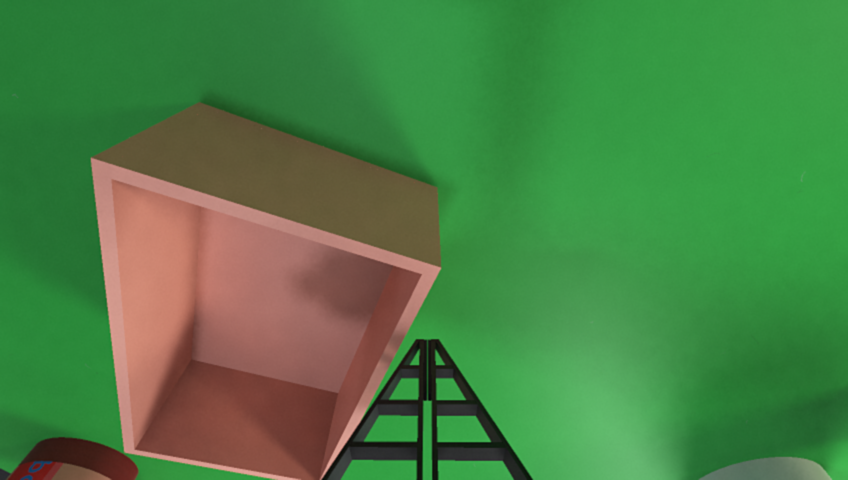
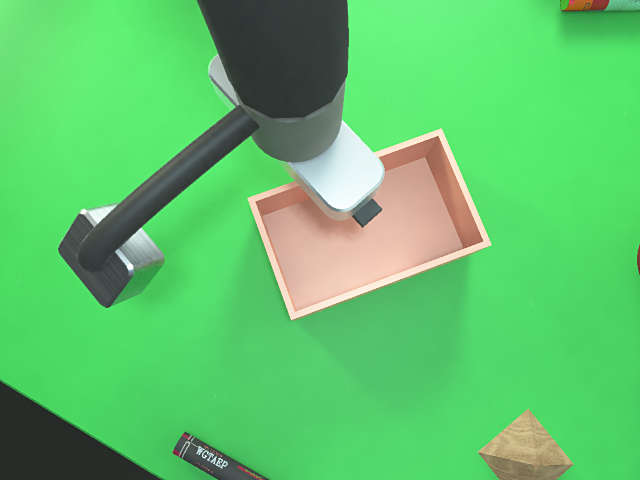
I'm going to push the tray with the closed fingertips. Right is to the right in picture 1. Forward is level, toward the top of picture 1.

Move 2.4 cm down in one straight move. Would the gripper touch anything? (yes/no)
yes
